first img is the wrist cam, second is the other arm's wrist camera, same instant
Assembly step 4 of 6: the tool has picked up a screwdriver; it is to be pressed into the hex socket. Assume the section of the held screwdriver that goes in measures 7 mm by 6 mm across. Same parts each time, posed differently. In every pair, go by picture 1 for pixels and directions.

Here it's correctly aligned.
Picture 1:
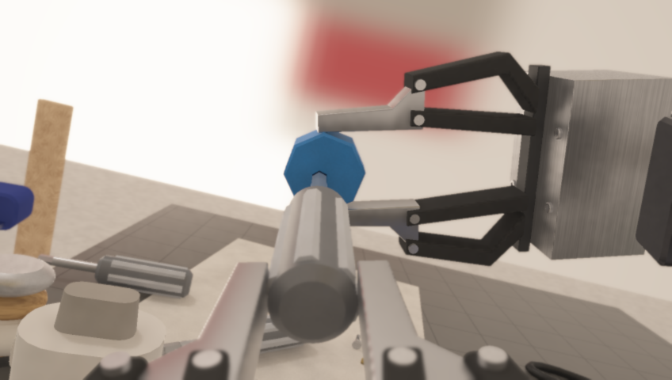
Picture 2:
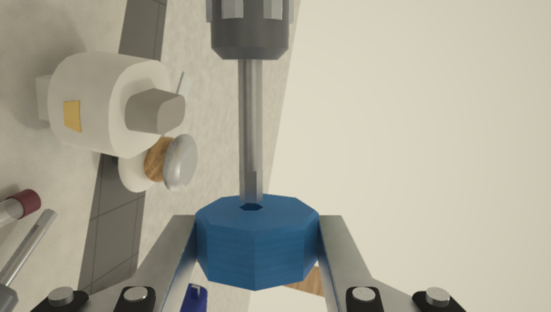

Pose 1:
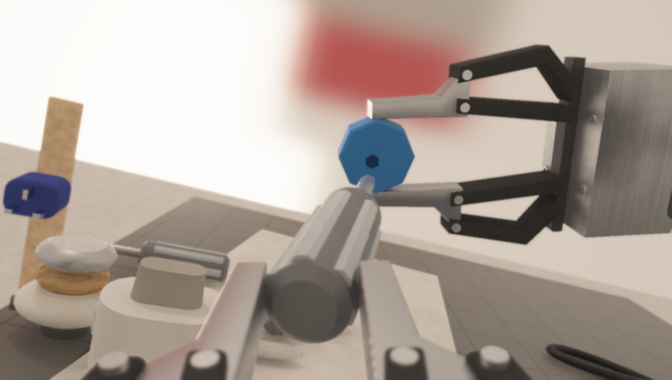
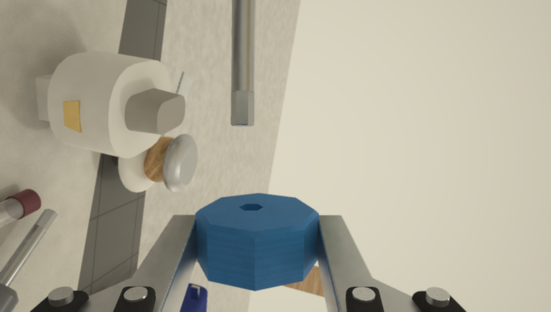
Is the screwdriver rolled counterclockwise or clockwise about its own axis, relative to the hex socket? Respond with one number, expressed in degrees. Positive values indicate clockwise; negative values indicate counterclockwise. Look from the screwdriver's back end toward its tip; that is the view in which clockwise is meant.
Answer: -2
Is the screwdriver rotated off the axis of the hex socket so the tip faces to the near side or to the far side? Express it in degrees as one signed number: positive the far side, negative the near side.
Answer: 4
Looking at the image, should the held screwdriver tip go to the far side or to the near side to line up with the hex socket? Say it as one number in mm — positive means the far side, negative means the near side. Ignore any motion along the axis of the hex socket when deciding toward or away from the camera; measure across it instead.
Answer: -1.4
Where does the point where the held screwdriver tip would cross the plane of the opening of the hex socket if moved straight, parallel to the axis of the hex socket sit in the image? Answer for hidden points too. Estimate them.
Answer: (364, 167)
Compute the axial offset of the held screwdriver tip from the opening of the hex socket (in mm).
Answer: 24.1 mm

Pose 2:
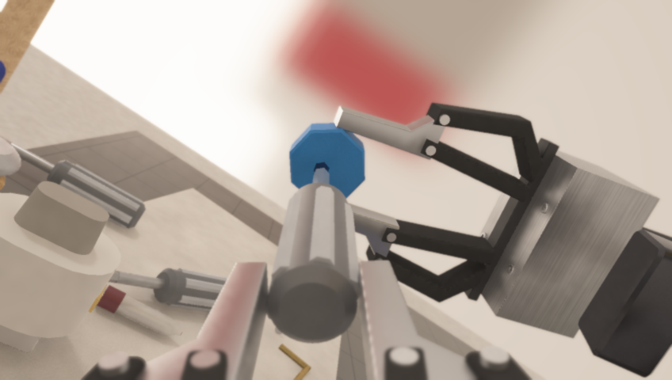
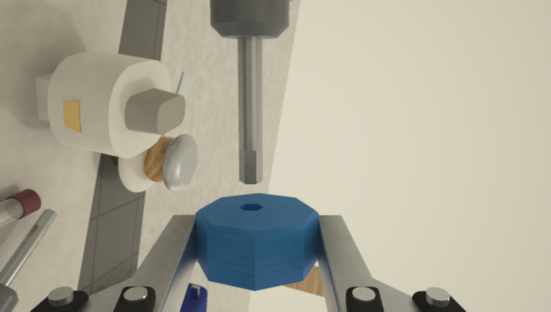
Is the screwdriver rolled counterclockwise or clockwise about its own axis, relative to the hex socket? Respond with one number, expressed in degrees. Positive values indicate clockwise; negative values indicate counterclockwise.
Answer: 0
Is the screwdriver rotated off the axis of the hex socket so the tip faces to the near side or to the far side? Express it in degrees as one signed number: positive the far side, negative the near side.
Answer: 0
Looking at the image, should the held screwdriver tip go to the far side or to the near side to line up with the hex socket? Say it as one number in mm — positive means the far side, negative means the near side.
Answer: 0.0
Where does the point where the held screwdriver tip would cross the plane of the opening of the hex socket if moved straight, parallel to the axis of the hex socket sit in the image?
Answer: (321, 169)
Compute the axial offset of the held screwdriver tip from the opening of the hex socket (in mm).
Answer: 8.0 mm

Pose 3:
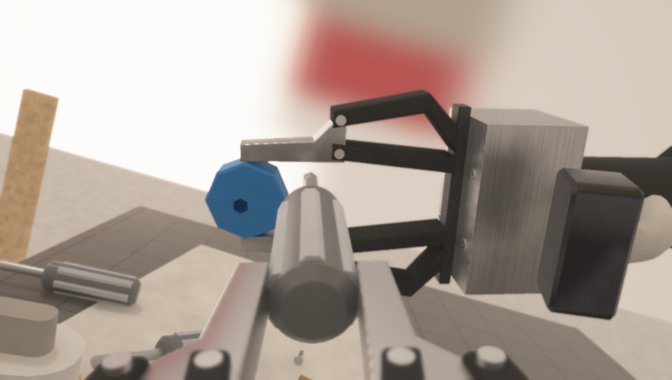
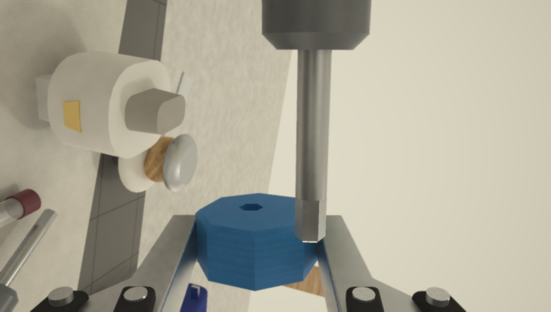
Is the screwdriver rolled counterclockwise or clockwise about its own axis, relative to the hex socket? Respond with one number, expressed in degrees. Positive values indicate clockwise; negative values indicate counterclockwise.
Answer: 5
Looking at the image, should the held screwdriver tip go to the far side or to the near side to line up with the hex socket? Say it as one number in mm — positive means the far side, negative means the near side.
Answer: 23.1
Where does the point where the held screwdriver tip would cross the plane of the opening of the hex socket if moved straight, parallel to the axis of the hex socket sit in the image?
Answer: (310, 176)
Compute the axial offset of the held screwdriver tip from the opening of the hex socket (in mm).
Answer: 3.3 mm

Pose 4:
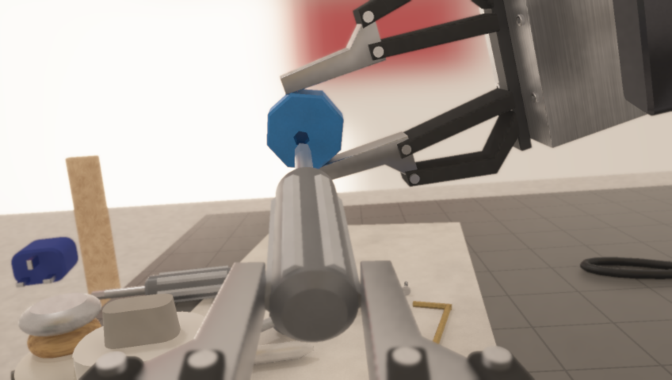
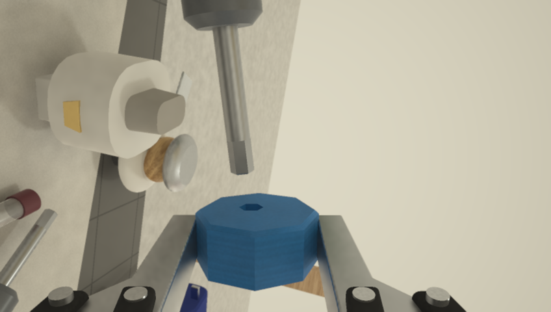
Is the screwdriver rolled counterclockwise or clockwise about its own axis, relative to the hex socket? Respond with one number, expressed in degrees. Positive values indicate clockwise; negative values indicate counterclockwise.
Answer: -3
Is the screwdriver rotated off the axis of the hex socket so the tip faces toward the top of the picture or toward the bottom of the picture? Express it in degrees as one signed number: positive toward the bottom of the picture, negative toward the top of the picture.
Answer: -5
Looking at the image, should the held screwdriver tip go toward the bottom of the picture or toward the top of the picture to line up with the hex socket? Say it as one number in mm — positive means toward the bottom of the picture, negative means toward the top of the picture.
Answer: -2.3
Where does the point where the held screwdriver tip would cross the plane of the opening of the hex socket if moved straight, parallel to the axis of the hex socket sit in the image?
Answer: (303, 143)
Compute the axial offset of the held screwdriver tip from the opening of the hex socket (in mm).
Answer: 10.8 mm
